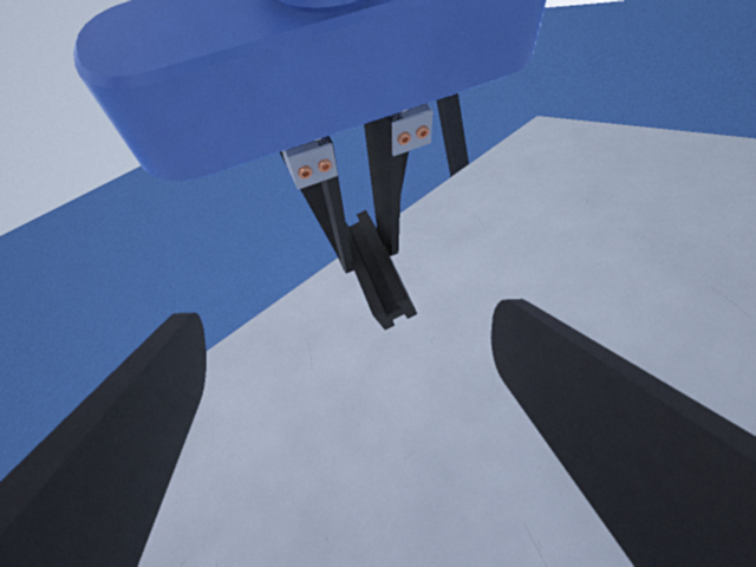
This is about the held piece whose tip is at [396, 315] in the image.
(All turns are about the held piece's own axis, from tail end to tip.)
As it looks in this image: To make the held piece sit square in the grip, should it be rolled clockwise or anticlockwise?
Clockwise
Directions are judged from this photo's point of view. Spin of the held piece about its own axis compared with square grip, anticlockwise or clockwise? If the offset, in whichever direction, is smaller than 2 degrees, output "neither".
Anticlockwise
